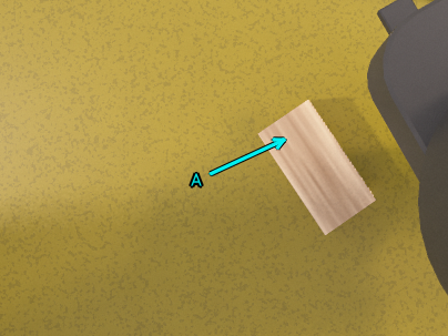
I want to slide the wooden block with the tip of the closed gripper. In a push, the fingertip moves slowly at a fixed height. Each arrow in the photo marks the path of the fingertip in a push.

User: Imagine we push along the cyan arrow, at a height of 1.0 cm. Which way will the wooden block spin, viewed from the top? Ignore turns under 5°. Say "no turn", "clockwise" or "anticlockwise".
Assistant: clockwise
